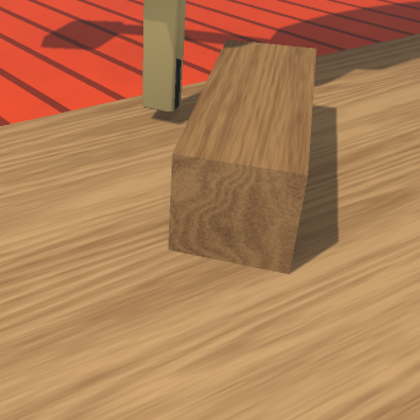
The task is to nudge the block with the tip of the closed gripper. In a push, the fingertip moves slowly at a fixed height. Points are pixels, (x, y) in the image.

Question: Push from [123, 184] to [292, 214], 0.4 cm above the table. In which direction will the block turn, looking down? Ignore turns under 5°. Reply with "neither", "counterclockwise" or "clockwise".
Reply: counterclockwise
